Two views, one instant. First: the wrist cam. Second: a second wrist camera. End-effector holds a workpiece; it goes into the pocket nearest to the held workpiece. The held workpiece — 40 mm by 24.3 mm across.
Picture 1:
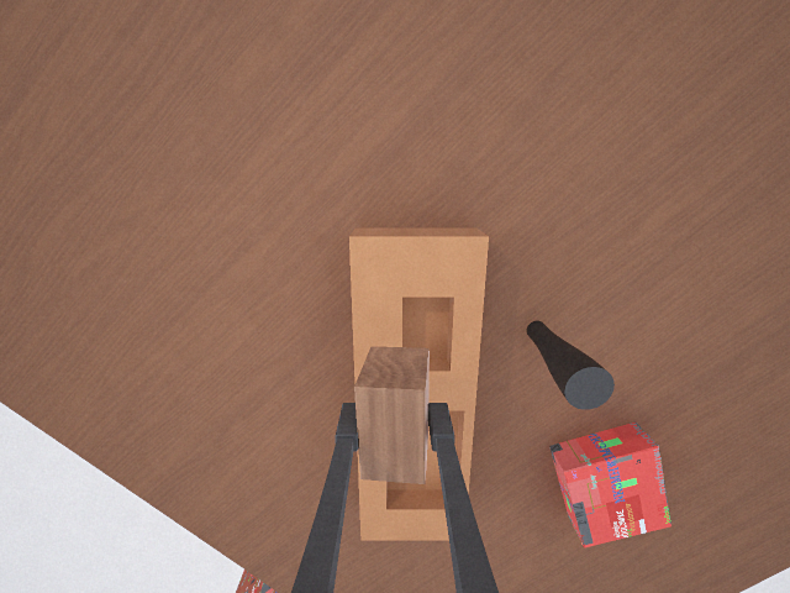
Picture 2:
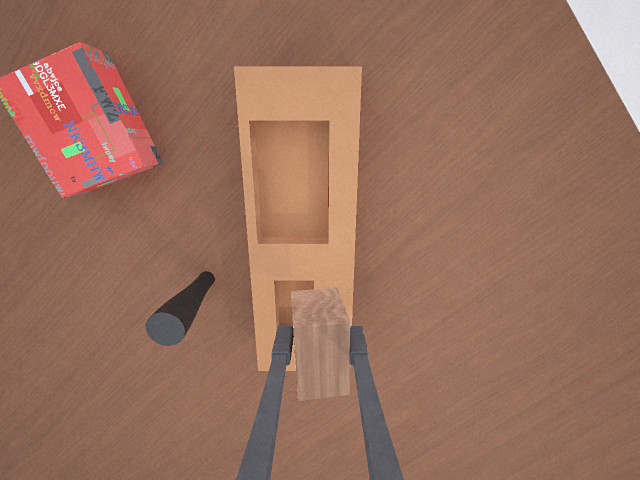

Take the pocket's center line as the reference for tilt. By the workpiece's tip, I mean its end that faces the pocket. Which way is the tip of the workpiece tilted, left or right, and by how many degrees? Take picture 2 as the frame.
Left, 7 degrees

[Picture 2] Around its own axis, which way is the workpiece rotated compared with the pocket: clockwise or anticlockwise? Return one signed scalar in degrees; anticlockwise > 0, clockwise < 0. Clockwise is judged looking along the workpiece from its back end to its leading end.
1

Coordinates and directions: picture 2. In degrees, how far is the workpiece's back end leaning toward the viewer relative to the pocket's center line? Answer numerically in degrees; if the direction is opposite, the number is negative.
1

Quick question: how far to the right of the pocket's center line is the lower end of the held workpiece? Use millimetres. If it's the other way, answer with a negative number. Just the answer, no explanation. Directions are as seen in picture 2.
12.8

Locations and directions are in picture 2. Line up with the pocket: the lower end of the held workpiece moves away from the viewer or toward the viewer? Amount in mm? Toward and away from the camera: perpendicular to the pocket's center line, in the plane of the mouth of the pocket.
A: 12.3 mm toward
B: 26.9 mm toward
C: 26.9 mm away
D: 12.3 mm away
D
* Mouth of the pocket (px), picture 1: (427, 335)
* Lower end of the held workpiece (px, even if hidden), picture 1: (400, 388)
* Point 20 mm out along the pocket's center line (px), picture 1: (430, 353)
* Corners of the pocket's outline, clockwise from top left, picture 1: (402, 296), (454, 296), (450, 371), (402, 371)
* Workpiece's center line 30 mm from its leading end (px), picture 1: (391, 433)
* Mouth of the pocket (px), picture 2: (294, 308)
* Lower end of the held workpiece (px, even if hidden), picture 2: (315, 321)
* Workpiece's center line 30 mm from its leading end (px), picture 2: (322, 359)
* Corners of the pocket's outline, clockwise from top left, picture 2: (274, 280), (314, 280), (314, 335), (276, 335)
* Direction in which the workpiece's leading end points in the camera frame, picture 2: [-0.12, -0.31, 0.94]
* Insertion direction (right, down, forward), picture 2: [0.00, -0.31, 0.95]
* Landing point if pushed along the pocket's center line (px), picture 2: (316, 293)
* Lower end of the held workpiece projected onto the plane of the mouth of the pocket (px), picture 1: (399, 354)
